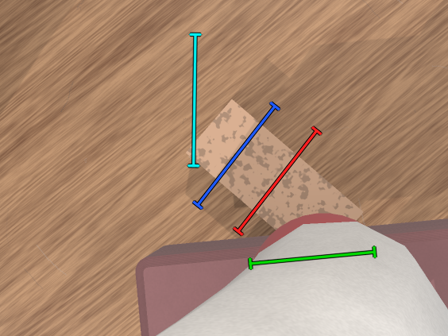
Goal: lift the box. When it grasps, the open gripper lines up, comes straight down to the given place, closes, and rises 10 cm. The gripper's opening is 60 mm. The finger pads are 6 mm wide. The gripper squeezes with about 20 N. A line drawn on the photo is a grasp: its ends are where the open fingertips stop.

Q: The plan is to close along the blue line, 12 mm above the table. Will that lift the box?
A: Yes.
